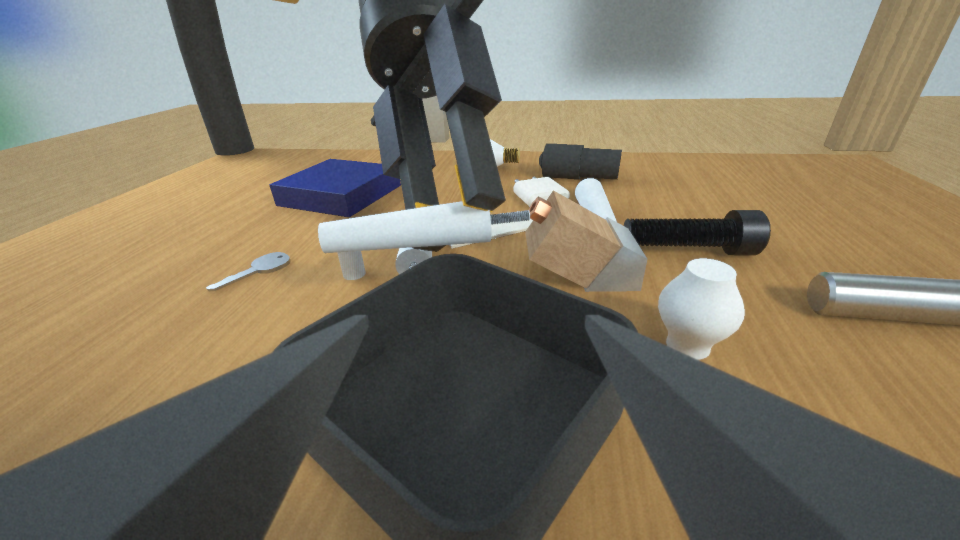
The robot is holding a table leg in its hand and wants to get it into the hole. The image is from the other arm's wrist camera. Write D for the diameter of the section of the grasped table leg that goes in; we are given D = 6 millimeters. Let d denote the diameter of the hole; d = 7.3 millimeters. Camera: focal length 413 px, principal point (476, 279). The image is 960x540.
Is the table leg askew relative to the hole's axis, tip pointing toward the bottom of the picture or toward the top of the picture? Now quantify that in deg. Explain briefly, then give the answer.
Tip at (528, 215)
50 mm back along its center line: (439, 225)
If it were straight, that would be at (448, 172)
The difference has a component of 51.2 px toward the bottom of the picture
At about 1.88 px/mm, that's 51.2 / 1.88 = 27.2 mm
Its tail end leans asin(27.2 / 50) = 33° that way, so its tip points toward the top of the picture
Final answer: up, 33 deg

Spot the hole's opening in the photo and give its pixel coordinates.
(533, 206)

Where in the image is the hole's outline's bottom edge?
(530, 211)

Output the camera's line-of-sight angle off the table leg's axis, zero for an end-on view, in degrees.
77 deg

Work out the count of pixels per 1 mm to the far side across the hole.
0.4

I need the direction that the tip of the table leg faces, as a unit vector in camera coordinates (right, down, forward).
[0.99, -0.12, 0.09]

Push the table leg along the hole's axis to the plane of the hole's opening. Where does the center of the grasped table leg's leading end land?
(541, 221)
